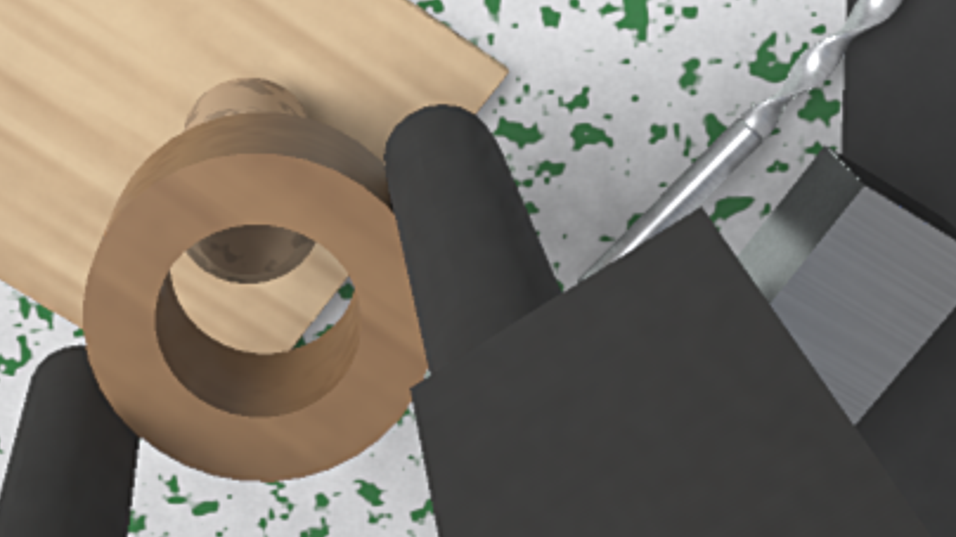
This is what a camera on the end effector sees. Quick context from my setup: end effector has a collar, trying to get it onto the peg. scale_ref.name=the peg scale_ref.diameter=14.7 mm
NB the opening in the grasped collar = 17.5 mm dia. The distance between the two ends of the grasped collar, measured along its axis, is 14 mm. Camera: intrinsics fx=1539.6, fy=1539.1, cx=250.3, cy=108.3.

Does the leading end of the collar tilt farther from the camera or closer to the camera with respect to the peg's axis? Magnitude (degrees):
Farther, 5.1°
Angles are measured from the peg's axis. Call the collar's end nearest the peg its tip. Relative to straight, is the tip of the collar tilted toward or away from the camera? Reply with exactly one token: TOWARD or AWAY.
AWAY
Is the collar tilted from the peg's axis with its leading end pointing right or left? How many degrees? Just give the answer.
Right, 2.6°
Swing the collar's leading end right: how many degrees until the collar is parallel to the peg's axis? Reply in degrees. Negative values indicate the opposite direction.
-2.6
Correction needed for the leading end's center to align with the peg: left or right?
Left
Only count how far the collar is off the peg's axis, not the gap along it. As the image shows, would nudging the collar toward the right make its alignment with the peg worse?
Yes
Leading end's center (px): [264, 266]
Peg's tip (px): [247, 225]
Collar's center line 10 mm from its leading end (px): [259, 306]
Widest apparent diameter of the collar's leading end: 320 px
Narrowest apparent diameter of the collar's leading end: 299 px
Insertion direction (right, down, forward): [0.00, -0.34, 0.94]
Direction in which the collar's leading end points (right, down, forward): [0.05, -0.25, 0.97]
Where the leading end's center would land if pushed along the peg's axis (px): [263, 227]
